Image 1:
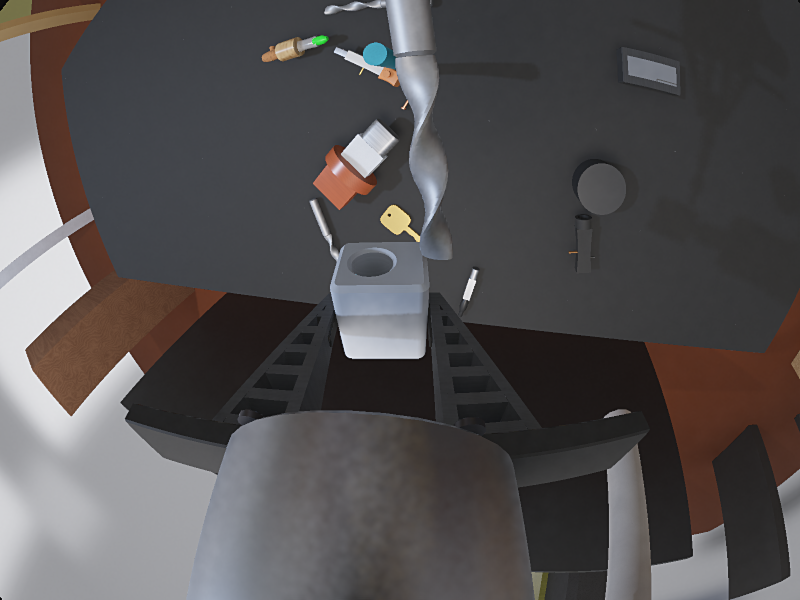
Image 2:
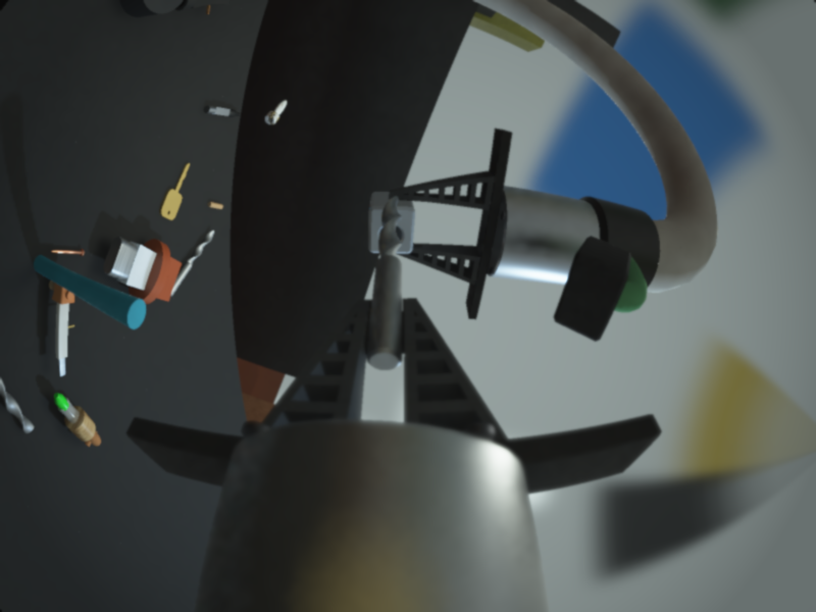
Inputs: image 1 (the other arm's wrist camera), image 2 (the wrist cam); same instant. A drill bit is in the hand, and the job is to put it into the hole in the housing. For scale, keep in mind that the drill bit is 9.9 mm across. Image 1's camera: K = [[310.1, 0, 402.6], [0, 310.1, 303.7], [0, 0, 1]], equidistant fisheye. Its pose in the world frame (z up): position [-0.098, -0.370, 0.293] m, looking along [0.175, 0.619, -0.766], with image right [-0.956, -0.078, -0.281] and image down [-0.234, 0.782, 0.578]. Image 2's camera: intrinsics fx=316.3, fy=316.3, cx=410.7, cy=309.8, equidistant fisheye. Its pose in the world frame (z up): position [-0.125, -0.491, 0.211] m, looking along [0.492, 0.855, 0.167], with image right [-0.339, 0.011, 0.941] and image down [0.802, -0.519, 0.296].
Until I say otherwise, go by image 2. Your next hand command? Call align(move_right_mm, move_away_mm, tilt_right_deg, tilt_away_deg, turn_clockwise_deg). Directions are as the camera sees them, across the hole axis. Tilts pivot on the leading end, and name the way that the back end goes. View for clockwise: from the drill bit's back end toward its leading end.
align(-1.8, 19.6, 3, -7, 0)
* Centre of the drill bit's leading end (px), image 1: [436, 255]
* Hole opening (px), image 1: [371, 261]
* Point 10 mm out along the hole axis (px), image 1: [369, 232]
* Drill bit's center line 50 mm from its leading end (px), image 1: [418, 80]
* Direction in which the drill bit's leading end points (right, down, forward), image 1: [0.13, 0.75, 0.65]
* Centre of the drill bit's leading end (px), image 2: [392, 203]
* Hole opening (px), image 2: [390, 236]
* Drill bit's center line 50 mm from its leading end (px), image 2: [389, 255]
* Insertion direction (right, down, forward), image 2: [-0.07, -0.60, 0.80]
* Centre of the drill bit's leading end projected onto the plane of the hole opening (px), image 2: [392, 202]
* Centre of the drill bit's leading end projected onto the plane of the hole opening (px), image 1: [436, 261]
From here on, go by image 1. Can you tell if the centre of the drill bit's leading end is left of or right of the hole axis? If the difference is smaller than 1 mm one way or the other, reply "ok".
Right
